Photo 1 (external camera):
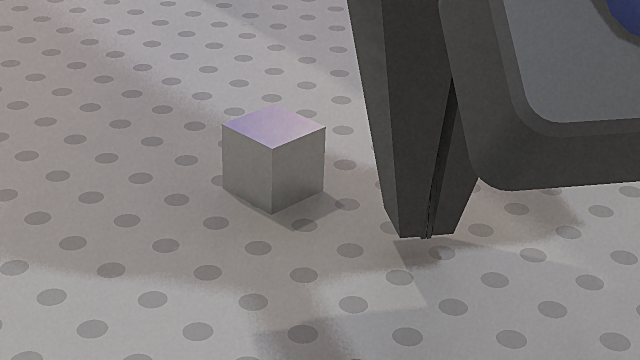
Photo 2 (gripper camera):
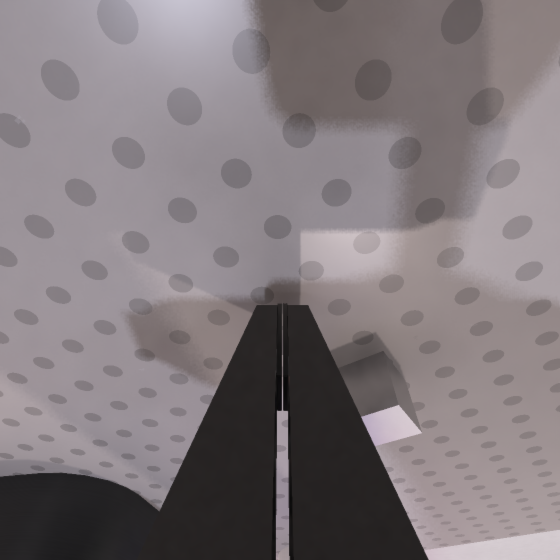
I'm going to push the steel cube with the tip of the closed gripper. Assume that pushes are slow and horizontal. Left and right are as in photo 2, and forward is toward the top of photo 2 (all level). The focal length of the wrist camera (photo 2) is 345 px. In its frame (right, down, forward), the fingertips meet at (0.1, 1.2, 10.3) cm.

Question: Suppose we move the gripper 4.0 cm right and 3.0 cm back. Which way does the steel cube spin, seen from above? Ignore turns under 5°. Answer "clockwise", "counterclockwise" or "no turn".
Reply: clockwise

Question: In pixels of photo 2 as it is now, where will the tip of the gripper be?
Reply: (394, 381)

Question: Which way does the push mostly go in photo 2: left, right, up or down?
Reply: right

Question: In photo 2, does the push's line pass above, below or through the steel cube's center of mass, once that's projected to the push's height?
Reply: Above it
